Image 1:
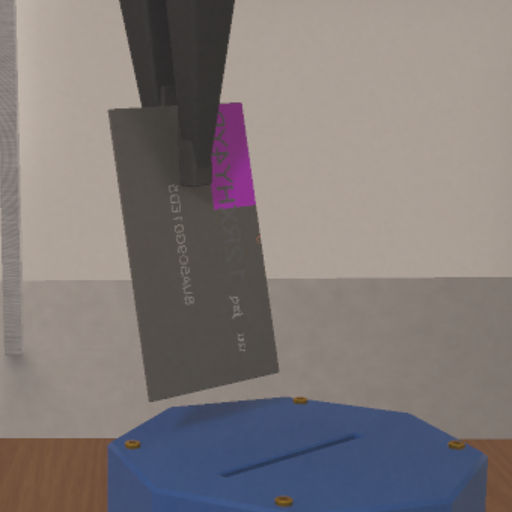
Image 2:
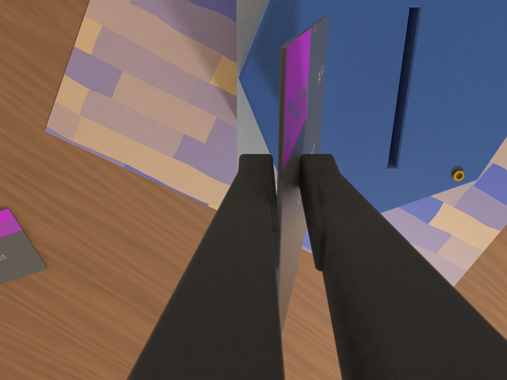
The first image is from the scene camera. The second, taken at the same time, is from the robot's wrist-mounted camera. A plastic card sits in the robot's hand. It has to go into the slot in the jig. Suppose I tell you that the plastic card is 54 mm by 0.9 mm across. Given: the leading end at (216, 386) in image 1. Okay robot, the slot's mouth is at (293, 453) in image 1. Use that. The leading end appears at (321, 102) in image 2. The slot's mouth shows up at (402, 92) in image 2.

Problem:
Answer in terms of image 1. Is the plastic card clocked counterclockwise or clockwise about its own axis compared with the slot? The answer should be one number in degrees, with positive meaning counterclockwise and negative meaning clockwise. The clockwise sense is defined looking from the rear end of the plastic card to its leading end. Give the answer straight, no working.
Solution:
0
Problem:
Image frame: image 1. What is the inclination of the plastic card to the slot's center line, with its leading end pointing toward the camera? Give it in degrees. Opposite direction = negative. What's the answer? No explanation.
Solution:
+9
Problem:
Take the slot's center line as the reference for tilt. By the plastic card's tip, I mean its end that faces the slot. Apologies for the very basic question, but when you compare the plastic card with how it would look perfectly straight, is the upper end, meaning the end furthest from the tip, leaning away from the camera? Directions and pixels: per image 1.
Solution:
Yes
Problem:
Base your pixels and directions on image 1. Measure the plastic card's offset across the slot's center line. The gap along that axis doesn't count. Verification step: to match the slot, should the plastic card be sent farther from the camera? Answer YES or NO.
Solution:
NO
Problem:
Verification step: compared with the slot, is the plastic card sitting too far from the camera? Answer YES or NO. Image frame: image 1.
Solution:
YES
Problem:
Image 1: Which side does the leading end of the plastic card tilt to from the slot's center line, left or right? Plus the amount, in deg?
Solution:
9 degrees right
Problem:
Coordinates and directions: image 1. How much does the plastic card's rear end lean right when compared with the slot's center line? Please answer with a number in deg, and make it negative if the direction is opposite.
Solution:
-9
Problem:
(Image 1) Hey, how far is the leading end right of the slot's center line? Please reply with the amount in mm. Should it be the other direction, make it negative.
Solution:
-22.3
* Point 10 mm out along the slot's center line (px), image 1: (293, 420)
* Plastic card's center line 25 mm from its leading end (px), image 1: (205, 305)
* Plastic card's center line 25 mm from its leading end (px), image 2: (314, 122)
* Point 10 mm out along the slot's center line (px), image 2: (411, 99)
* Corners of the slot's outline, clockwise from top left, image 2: (410, 7), (420, 7), (396, 166), (388, 166)
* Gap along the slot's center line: 13.3 mm
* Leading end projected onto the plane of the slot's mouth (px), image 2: (316, 93)
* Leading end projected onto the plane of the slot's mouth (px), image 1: (216, 429)
